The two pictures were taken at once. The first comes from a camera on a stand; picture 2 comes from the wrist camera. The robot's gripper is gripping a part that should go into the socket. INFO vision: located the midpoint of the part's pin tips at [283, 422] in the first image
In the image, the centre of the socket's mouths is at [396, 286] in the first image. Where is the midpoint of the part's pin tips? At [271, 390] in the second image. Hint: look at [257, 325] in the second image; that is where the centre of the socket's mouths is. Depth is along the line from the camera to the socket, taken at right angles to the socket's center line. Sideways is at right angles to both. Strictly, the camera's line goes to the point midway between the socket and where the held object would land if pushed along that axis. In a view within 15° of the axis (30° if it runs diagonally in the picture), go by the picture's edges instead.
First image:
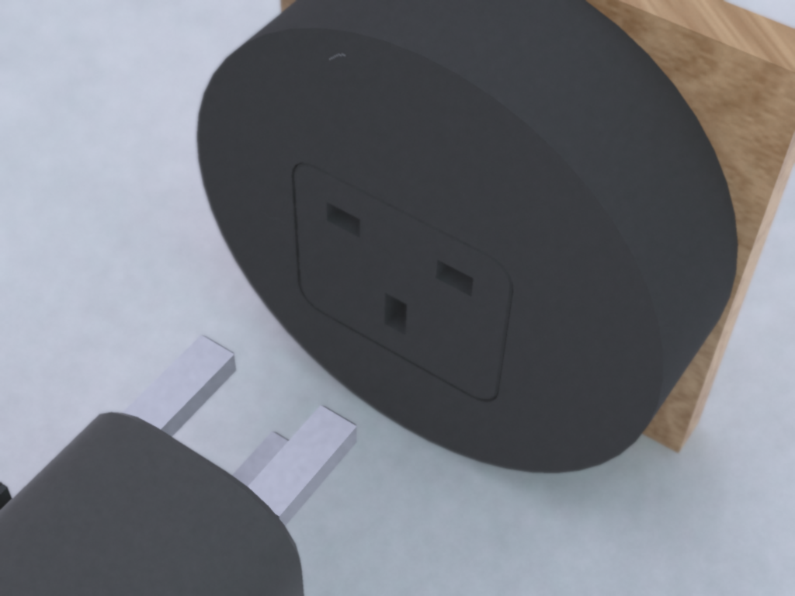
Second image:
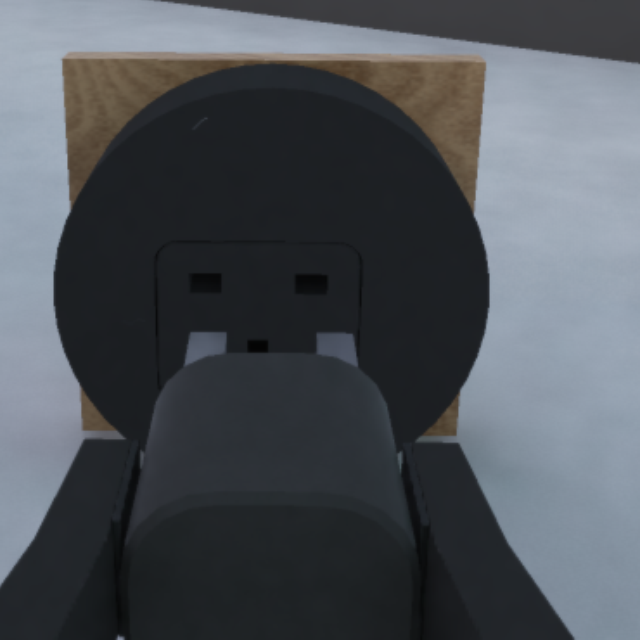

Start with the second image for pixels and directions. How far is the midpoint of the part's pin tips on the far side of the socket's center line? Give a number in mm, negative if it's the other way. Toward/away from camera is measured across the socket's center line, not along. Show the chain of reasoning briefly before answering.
The second image: tip at [271, 390], socket at [257, 325]
The first image: tip at [283, 422], socket at [396, 286]
Let g be the gap along the axis, d the offset away from the second image's camera, and s the offset to the right in the second image
s ≈ 2.8 mm
In the second image it looks 11.4 mm out along the axis: 0.42 g + 0.91 d - 0.01 s = 11.4
In the first image it looks 26.7 mm out along the axis: 0.84 g + 0.5 d - 0.22 s = 26.7
Solving: g = 34.5 mm, d = -3.4 mm
Answer: -3.4

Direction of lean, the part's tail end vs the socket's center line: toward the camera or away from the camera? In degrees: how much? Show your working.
If it were straight, the part would be seen about 28° from end-on
It's seen about 28° from end-on
Its tail end leans 28 - 28 = 0°
Answer: 0°
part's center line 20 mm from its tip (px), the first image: [196, 517]
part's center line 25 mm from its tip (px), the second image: [270, 467]
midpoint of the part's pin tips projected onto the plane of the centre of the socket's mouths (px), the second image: [271, 311]
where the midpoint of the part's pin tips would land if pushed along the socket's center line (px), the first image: [411, 281]

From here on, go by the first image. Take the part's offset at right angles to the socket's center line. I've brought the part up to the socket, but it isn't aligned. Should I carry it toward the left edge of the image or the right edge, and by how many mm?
The left edge, 1.2 mm

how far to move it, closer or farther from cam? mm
farther, 4.2 mm

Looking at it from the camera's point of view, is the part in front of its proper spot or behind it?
front
